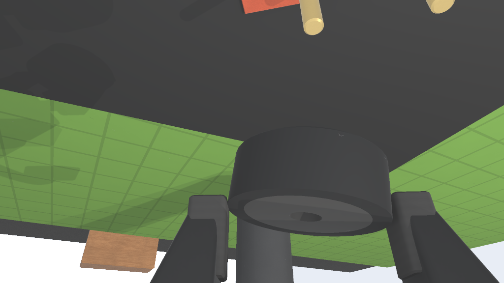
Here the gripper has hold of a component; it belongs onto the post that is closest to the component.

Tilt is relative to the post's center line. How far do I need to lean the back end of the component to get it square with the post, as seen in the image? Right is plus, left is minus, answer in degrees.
9°
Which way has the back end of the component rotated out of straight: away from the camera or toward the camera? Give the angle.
Away from the camera, 2°
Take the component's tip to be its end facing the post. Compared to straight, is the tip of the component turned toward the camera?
Yes
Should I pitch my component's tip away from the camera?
Yes.
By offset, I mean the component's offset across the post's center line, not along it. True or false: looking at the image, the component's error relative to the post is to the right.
False
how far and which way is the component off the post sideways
9.3 mm left
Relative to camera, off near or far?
Near
